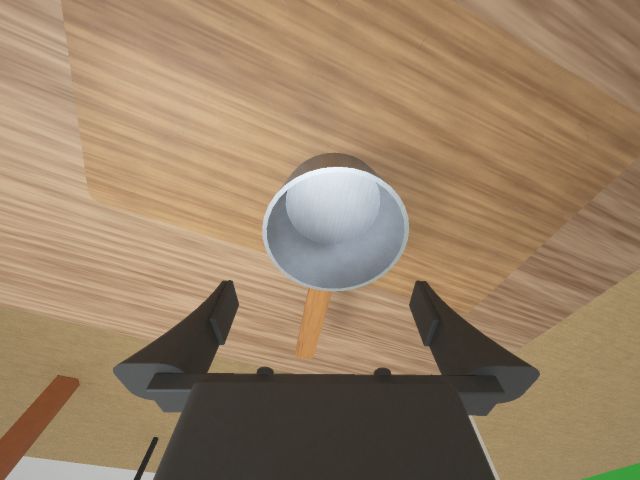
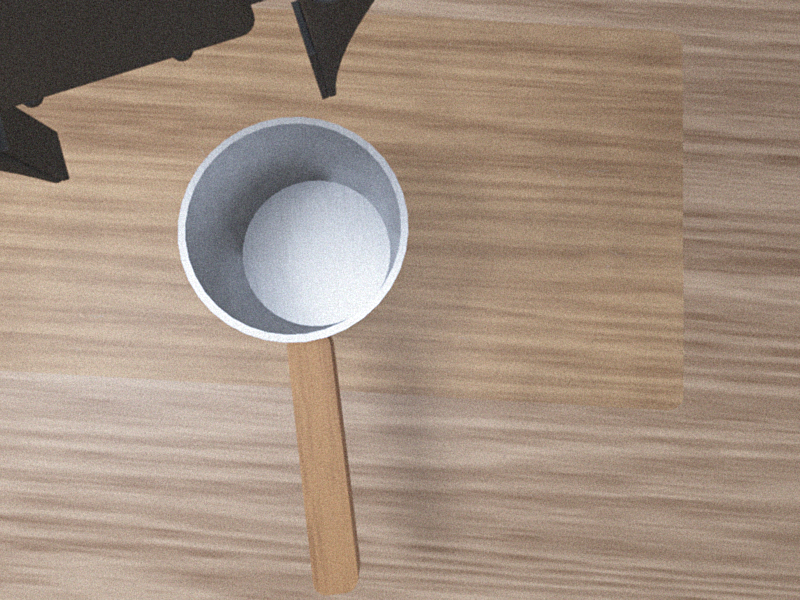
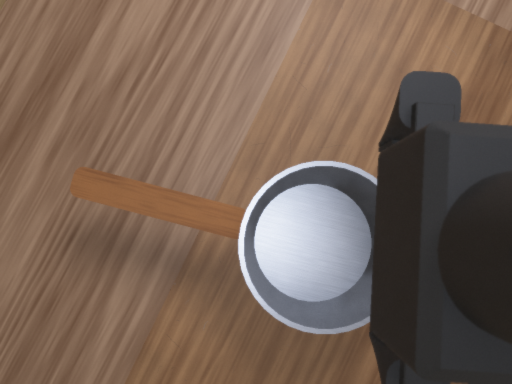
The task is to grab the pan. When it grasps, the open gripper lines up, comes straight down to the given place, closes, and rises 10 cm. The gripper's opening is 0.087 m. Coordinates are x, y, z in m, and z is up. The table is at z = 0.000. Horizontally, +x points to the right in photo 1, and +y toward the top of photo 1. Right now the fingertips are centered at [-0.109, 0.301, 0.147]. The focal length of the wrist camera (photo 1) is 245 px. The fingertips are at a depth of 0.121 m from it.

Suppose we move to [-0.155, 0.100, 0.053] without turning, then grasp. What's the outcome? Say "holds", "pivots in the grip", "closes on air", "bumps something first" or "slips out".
slips out

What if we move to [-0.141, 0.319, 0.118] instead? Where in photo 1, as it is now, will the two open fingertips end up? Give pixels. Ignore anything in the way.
[189, 230] and [345, 230]

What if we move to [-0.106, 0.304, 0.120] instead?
[254, 255] and [405, 255]

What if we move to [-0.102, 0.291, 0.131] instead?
[261, 284] and [413, 285]

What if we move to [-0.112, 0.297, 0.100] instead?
[253, 245] and [384, 245]

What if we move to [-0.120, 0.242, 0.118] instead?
[249, 321] and [369, 322]

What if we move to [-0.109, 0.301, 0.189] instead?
[200, 379] and [448, 381]

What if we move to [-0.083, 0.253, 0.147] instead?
[294, 349] and [439, 350]

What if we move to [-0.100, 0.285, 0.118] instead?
[269, 278] and [408, 278]
